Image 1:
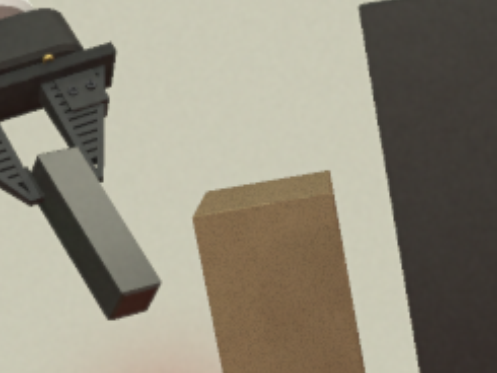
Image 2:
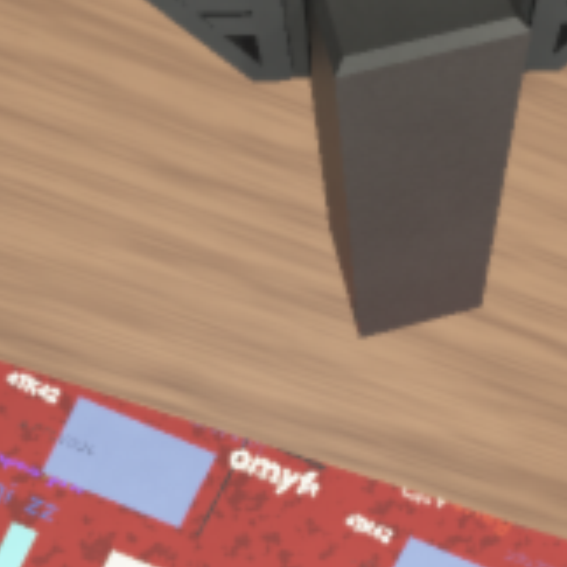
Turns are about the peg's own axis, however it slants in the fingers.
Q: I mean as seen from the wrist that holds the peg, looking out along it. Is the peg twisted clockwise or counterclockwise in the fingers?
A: counterclockwise
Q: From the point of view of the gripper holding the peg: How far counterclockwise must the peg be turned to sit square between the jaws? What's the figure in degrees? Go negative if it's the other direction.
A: -13
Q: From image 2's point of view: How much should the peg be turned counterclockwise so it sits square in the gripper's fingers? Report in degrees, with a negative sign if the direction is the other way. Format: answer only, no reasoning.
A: -13
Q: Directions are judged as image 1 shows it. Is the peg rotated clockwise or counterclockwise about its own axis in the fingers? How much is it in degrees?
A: 13° clockwise
